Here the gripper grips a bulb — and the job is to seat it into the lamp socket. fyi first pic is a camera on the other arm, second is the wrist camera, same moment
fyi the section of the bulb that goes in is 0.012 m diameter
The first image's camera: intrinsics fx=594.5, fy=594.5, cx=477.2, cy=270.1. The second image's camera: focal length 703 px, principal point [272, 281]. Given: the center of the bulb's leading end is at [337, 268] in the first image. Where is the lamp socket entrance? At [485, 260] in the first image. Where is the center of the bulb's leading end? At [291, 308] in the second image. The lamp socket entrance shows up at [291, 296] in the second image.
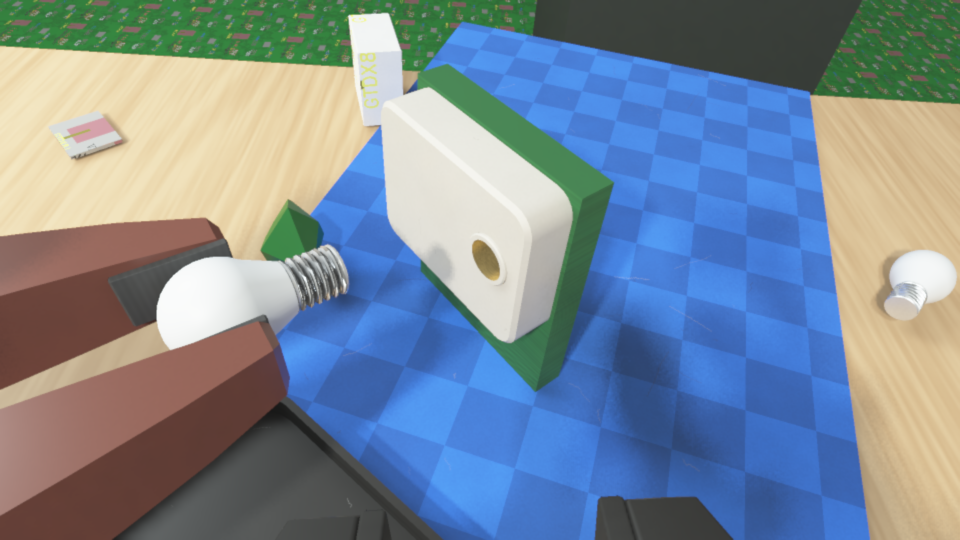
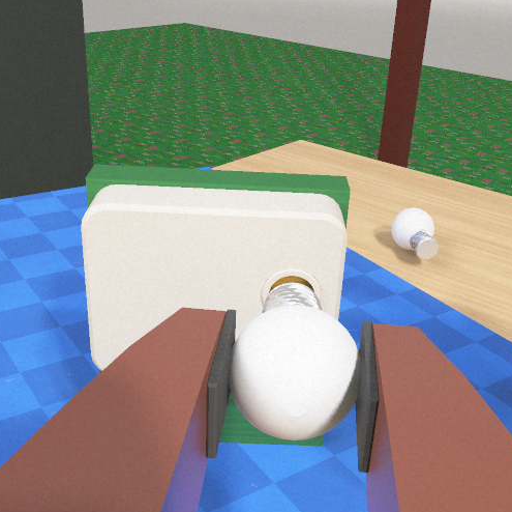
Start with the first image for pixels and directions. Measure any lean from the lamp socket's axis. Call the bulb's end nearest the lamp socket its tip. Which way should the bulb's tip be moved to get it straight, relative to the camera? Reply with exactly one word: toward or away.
toward

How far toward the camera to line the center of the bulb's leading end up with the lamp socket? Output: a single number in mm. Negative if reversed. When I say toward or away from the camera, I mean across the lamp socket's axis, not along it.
-14.2

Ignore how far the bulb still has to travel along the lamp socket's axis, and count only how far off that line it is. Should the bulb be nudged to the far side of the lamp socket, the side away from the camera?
Yes

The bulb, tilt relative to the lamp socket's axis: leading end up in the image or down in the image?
Down

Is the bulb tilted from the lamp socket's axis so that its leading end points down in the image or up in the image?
Down

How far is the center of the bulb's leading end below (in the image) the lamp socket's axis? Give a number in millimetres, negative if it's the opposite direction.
-14.6
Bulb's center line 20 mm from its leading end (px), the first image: [249, 302]
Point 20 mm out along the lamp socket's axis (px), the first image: [426, 291]
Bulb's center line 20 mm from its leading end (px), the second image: [293, 355]
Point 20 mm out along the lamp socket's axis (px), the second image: [294, 335]
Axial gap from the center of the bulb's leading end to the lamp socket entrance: 42.2 mm
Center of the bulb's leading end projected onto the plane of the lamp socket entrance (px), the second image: [286, 226]
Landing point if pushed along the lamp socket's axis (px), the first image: [484, 199]
